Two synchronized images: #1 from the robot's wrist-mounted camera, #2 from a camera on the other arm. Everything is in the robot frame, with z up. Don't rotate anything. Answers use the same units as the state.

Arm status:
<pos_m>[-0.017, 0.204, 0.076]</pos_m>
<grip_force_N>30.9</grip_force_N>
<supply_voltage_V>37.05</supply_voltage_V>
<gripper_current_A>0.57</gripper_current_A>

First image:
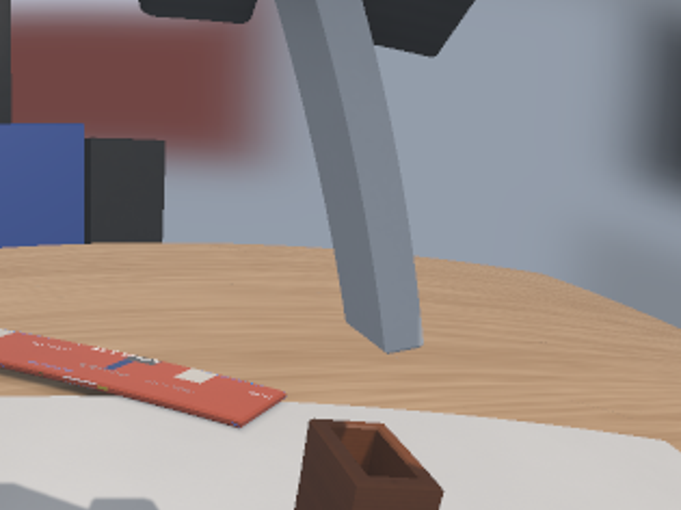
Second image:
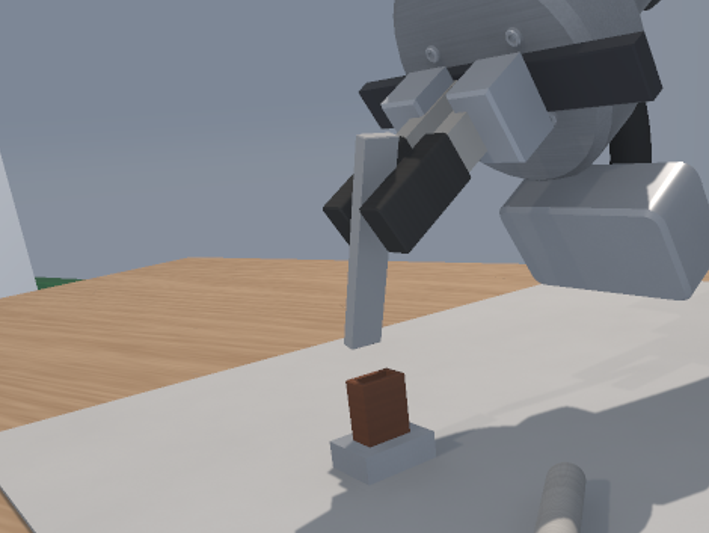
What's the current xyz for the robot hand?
[-0.017, 0.204, 0.076]
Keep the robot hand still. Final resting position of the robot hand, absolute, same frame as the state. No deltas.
[-0.017, 0.204, 0.076]
